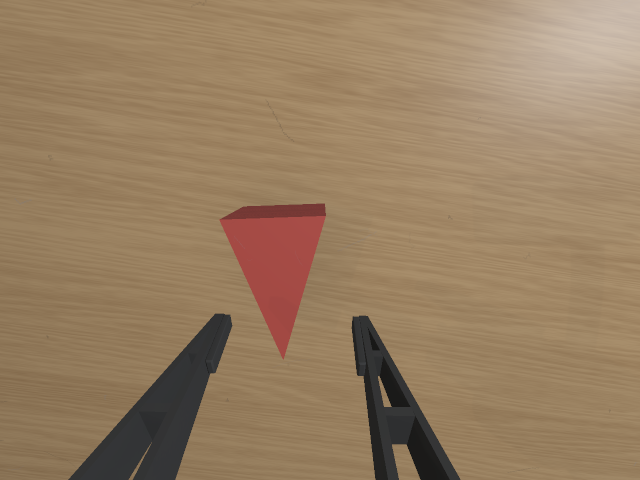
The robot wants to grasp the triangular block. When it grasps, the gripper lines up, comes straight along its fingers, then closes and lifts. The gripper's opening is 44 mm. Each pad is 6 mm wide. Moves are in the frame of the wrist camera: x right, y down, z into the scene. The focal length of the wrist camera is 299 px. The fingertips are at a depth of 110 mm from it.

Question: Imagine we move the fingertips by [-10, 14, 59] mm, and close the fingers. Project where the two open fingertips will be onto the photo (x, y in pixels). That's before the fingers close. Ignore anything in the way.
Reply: [244, 317] and [322, 318]

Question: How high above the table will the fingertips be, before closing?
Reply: 10 mm

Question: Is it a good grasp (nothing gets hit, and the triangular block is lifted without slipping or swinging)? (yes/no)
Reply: yes

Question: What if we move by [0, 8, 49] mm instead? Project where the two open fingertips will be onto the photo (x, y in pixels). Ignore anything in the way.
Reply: [258, 310] and [342, 311]

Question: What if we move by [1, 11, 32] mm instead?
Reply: [253, 325] and [347, 326]

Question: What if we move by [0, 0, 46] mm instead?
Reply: [257, 296] and [342, 297]

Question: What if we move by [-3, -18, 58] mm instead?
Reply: [256, 260] and [335, 262]

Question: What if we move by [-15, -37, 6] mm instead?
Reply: [198, 220] and [312, 221]
